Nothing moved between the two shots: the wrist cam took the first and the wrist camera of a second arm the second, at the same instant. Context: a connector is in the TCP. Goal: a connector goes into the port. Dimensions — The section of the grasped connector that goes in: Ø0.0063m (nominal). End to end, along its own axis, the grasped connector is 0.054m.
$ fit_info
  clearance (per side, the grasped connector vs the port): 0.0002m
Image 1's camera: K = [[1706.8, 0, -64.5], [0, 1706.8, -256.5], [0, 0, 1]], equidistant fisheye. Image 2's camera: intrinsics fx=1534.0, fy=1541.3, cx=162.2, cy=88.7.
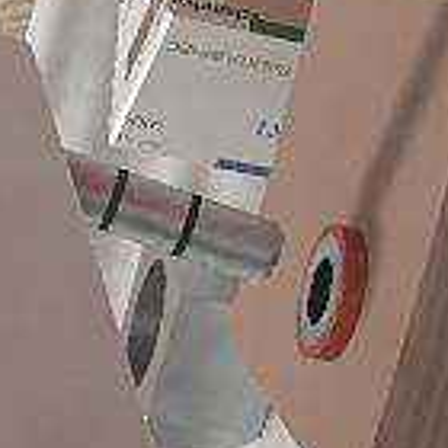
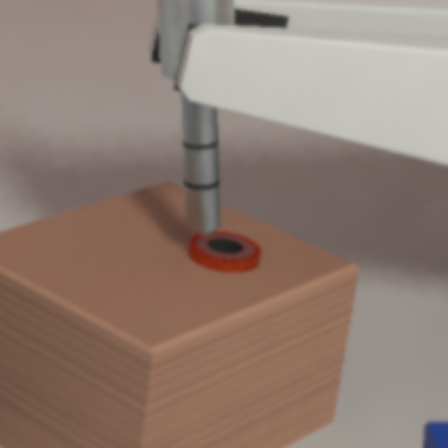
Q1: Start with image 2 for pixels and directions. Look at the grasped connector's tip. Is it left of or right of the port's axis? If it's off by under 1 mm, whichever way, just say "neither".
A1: Left

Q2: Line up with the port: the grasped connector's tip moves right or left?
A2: Right

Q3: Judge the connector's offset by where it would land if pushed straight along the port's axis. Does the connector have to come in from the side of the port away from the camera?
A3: No

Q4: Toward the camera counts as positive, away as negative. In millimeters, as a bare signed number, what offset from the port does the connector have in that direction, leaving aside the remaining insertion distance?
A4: 3.1

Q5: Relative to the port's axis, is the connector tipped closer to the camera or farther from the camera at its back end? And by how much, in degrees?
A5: Closer, 1 degree

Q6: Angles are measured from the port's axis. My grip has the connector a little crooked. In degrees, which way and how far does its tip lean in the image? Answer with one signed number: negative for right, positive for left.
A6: -9°

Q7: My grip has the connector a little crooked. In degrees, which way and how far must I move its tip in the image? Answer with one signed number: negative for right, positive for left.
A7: 9°
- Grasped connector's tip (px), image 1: (275, 255)
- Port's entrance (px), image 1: (320, 290)
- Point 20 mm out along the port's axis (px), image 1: (119, 252)
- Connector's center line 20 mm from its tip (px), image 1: (83, 189)
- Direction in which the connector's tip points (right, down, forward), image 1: [0.94, 0.34, -0.10]
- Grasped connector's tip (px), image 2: (203, 230)
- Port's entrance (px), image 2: (225, 246)
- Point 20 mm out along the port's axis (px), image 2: (239, 143)
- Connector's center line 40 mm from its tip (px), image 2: (196, 14)
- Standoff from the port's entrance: 0.38 cm
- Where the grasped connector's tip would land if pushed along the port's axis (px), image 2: (201, 249)
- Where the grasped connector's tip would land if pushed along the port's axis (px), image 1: (311, 262)
